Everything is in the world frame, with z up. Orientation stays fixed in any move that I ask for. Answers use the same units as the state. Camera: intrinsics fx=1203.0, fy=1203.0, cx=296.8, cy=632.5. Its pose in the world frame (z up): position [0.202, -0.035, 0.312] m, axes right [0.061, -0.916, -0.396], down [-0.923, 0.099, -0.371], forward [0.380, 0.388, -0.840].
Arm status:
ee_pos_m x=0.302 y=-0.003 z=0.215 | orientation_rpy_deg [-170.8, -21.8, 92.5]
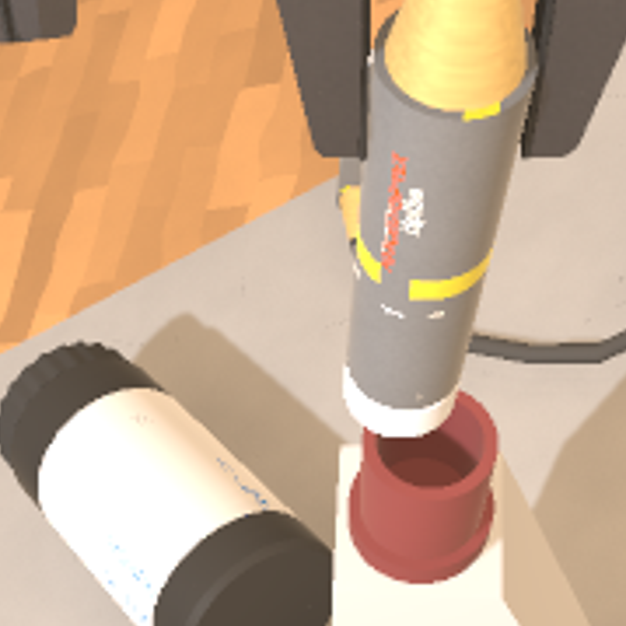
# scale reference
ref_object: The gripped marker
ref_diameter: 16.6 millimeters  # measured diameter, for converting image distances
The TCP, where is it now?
x=0.302 y=-0.003 z=0.215
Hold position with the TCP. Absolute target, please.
x=0.302 y=-0.003 z=0.215
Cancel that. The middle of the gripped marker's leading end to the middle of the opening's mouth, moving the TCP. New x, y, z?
x=0.304 y=-0.002 z=0.197
